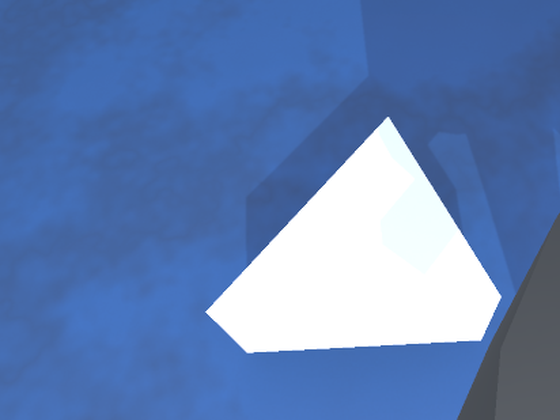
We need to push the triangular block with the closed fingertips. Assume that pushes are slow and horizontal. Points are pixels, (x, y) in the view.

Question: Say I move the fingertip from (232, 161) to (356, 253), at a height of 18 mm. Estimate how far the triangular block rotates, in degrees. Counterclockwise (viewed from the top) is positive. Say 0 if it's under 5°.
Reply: 0

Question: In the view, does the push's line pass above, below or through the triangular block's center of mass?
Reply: Through it

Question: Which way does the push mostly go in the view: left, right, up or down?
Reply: right
